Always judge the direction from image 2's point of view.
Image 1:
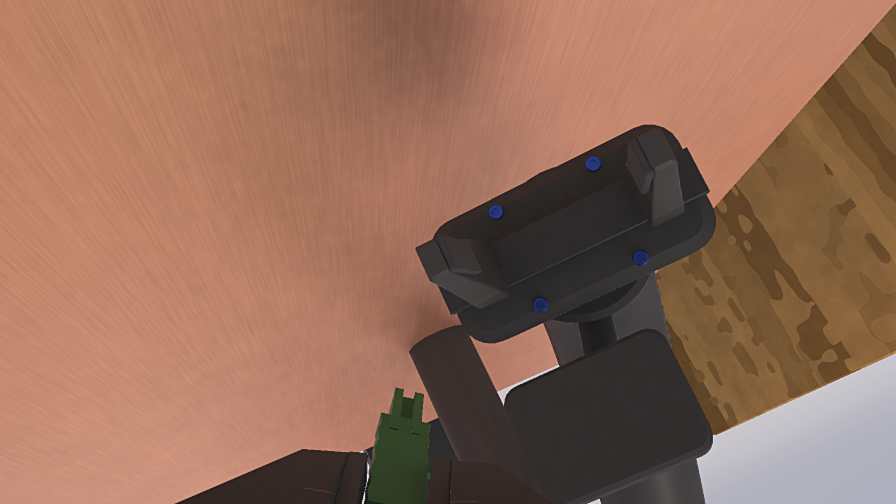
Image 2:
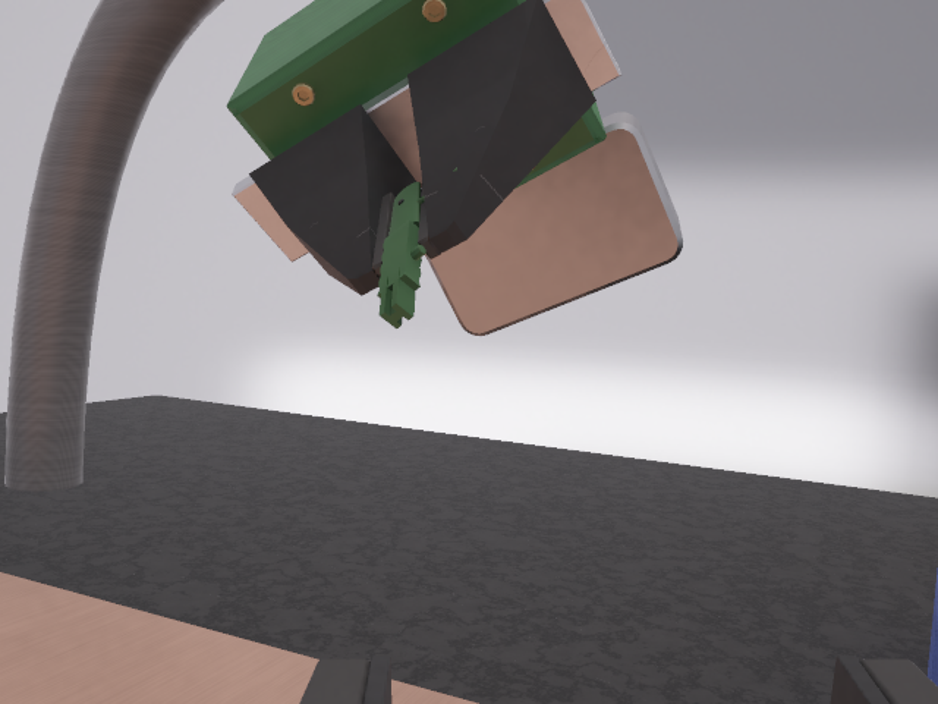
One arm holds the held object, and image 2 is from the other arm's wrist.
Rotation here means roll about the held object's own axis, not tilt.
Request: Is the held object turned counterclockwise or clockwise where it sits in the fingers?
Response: counterclockwise
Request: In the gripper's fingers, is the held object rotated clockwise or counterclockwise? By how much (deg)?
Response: counterclockwise, 11°
